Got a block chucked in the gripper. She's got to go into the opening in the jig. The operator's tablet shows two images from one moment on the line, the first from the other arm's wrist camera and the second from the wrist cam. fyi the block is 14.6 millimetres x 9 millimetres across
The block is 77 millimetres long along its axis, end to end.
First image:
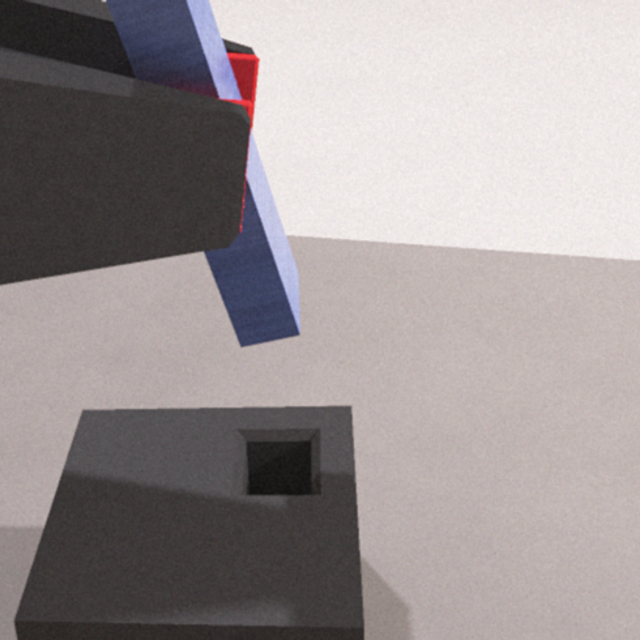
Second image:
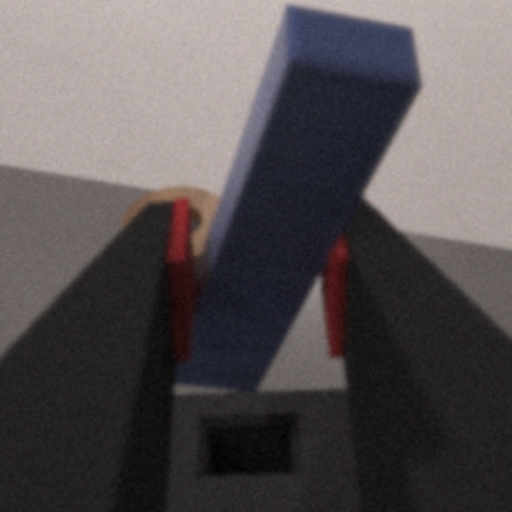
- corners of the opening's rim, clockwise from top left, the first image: [245, 433], [311, 433], [311, 489], [240, 489]
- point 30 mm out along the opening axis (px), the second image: [244, 337]
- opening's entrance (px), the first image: [277, 460]
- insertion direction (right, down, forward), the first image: [0.11, 0.87, 0.49]
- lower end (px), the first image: [271, 313]
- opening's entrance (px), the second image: [249, 444]
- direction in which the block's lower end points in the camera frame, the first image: [0.35, 0.69, 0.63]
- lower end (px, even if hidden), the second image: [213, 365]
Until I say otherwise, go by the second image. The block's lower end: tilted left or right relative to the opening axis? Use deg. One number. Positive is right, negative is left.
-14
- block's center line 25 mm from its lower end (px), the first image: [224, 181]
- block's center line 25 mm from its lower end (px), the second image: [245, 291]
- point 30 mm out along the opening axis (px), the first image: [269, 287]
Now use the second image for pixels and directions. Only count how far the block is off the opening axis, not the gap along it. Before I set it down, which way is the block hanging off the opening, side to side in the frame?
Left
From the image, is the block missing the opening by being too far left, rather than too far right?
Yes
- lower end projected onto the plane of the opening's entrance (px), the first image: [276, 442]
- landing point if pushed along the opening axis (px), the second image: [220, 446]
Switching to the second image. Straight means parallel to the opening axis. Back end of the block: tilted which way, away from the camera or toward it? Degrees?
Toward the camera, 14°
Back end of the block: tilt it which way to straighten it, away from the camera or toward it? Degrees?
Away from the camera, 14°
